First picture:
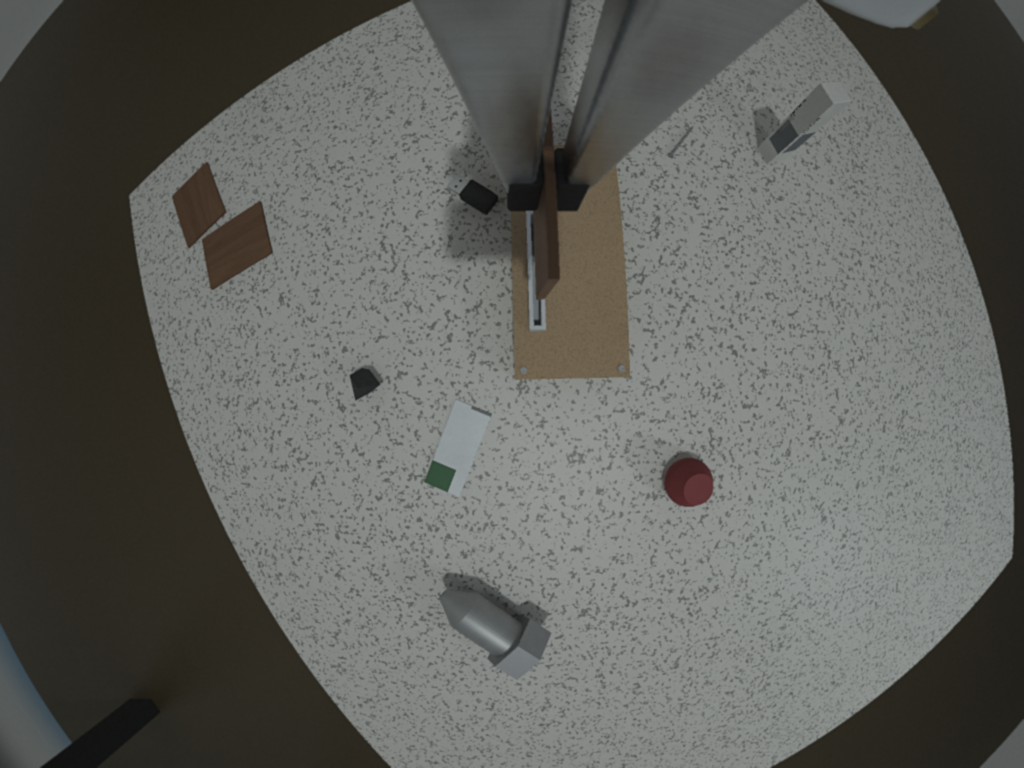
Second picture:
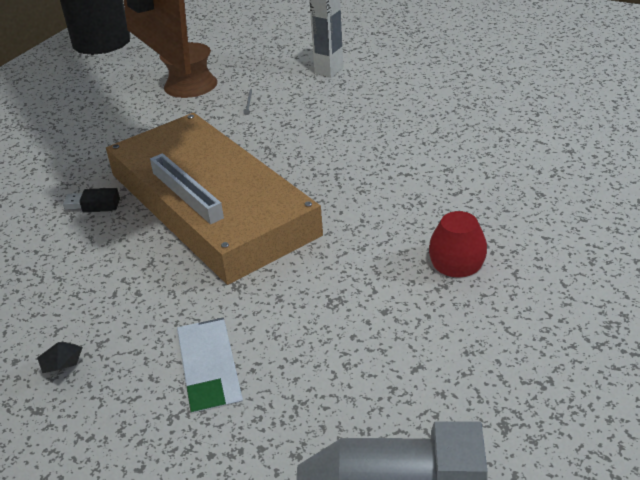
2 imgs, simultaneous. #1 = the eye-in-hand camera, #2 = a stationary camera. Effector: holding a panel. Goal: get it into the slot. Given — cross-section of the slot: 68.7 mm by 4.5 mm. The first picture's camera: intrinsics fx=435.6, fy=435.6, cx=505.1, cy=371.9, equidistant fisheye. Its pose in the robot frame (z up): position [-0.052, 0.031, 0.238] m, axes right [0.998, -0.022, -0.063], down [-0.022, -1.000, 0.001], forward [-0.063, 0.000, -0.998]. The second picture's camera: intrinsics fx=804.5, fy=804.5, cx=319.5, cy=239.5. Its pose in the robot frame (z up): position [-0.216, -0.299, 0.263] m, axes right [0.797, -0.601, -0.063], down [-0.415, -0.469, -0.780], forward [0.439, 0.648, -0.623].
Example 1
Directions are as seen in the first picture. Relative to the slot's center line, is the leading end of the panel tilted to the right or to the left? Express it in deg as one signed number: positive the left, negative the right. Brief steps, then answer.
Leading end at [537, 216]
30 mm back along its center line: [543, 190]
If it were straight, that would be at [537, 185]
The difference has a component of 5.9 px to the right
At about 3.02 px/mm, that's 5.9 / 3.02 = 2.0 mm
Its top leans asin(2.0 / 30) = 4° that way, so its leading end points to the left
So: 4
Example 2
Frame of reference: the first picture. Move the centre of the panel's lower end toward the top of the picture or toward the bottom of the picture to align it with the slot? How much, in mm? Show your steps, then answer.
Leading end at [537, 216], slot at [535, 267]
Gap along the axis ≈ 86.0 mm
Pushed straight in, it lands at [536, 267]
Its miss has a component of 0.3 px toward the top of the picture
Scale that way ≈ 1.64 px/mm
Offset = 0.3 / 1.64 = 0.2 mm
So: Down, 0.2 mm
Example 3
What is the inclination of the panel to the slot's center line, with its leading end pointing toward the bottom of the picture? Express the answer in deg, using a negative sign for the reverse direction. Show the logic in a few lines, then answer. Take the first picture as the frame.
Leading end at [537, 216]
30 mm back along its center line: [543, 190]
If it were straight, that would be at [537, 185]
The difference has a component of 4.0 px toward the bottom of the picture
At about 2.68 px/mm, that's 4.0 / 2.68 = 1.5 mm
Its top leans asin(1.5 / 30) = 3° that way, so its leading end points toward the top of the picture
So: -3
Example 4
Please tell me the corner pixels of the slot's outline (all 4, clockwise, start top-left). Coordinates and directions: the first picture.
[530, 213], [537, 213], [541, 325], [533, 325]
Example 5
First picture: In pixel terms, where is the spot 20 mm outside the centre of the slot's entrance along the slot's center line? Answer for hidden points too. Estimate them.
[536, 258]
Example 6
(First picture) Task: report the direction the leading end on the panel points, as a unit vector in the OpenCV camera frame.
[0.00, -0.05, 1.00]
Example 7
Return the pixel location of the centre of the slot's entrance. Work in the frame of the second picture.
[183, 179]
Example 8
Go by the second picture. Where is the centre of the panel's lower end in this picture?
[157, 51]
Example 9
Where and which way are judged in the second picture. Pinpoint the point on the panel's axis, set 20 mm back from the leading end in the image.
[153, 16]
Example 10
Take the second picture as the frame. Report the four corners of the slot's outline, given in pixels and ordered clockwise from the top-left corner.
[154, 158], [161, 156], [215, 202], [209, 205]
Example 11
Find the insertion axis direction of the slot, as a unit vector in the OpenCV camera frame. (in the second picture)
[0.06, 0.78, 0.62]
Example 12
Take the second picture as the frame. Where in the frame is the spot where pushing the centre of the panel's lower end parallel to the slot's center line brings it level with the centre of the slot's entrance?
[183, 179]
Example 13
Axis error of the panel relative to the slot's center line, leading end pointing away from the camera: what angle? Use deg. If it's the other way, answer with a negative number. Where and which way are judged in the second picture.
1
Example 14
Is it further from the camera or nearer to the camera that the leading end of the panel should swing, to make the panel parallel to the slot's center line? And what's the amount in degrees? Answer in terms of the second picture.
Nearer, 1°
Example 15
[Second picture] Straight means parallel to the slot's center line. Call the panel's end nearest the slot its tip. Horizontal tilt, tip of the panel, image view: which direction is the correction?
Right
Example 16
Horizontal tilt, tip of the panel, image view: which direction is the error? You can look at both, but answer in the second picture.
Left
